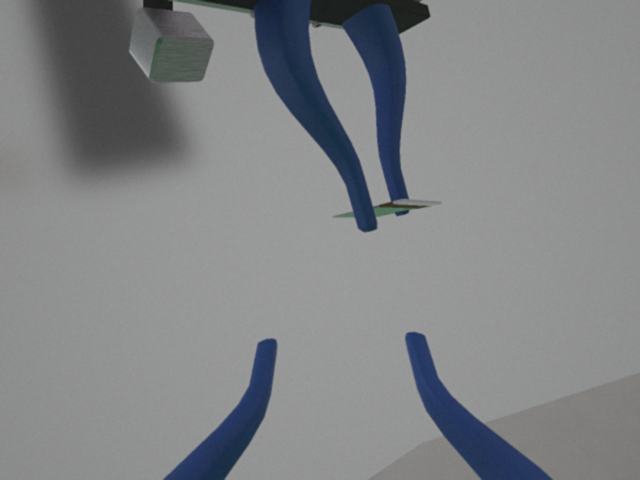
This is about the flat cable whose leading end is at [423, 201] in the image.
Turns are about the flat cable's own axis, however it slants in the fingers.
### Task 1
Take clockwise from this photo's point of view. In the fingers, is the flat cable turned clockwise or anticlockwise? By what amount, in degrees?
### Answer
Clockwise, 15 degrees
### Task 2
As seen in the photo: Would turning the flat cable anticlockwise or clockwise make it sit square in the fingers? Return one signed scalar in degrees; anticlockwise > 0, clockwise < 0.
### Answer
+15
